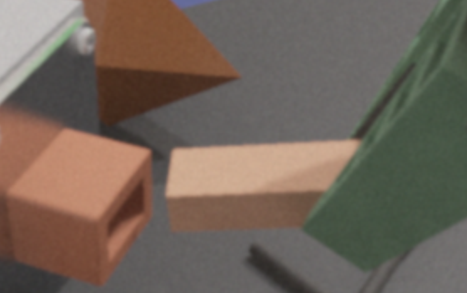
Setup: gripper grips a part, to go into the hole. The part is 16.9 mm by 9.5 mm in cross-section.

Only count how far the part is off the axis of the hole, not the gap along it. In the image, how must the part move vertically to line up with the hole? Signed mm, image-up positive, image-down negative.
-8.4 mm

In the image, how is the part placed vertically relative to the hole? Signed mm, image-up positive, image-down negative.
+8.4 mm

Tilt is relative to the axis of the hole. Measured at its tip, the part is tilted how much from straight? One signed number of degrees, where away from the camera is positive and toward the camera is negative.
-9.7°

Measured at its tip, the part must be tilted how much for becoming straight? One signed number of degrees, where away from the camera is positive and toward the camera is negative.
+9.7°

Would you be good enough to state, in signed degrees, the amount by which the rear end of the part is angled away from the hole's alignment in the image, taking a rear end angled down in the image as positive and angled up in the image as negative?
-17.3°

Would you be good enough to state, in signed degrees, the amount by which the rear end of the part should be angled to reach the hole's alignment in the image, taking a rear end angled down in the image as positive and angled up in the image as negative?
+17.3°
